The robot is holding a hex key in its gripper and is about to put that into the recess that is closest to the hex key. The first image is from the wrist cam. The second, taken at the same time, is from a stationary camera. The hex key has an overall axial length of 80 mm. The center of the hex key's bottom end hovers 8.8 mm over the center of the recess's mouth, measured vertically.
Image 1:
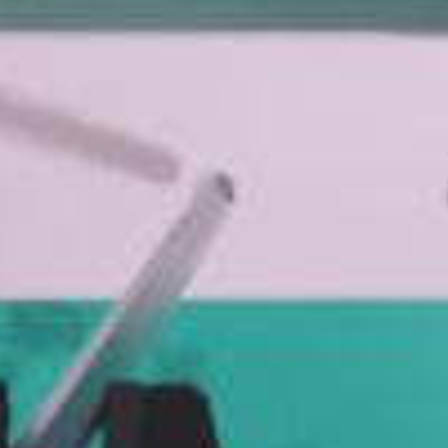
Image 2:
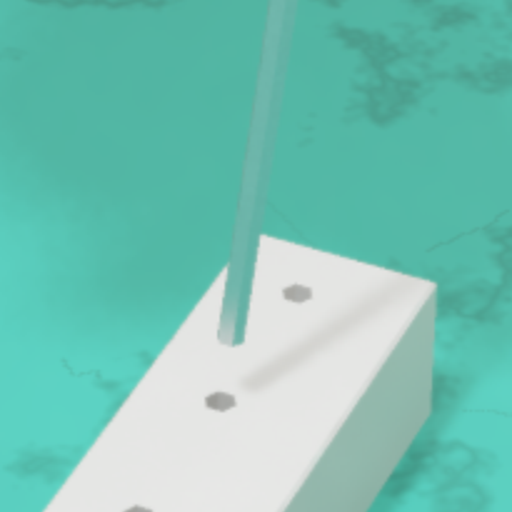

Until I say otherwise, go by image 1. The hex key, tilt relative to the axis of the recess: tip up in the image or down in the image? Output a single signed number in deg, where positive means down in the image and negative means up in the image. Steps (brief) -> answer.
Tip at [212, 206]
50 mm back along its center line: [113, 355]
If it were straight, that would be at [222, 406]
The difference has a component of 49.8 px up in the image
At about 15.34 px/mm, that's 49.8 / 15.34 = 3.2 mm
Its back end leans asin(3.2 / 50) = 4° that way, so its tip points down in the image
=> 4
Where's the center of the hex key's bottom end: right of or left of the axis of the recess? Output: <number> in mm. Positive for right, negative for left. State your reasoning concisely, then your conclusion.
Tip at [212, 206], recess at [214, 191]
Gap along the axis ≈ 8.8 mm
Pushed straight in, it lands at [210, 181]
Its miss has a component of 3.4 px left
Scale that way ≈ 11.31 px/mm
Offset = 3.4 / 11.31 = 0.3 mm
=> -0.3
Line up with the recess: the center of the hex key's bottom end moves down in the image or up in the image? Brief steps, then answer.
Tip at [212, 206], recess at [214, 191]
Gap along the axis ≈ 8.8 mm
Pushed straight in, it lands at [210, 181]
Its miss has a component of 10.0 px up in the image
Scale that way ≈ 10.98 px/mm
Offset = 10.0 / 10.98 = 0.9 mm
=> down
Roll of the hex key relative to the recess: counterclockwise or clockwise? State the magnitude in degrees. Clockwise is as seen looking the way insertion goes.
Can't tell exactly from this view: probably between 19 degrees clockwise and 9 degrees counterclockwise. I'd look again from closer, or from another side.
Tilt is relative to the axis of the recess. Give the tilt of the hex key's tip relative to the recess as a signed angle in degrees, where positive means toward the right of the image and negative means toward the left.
+8°
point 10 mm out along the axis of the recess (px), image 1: [215, 220]
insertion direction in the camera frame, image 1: [-0.04, -0.26, 0.97]
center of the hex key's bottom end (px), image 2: [230, 340]
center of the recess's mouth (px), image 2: [220, 400]
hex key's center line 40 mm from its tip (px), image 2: [277, 36]
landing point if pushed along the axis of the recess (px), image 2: [228, 401]
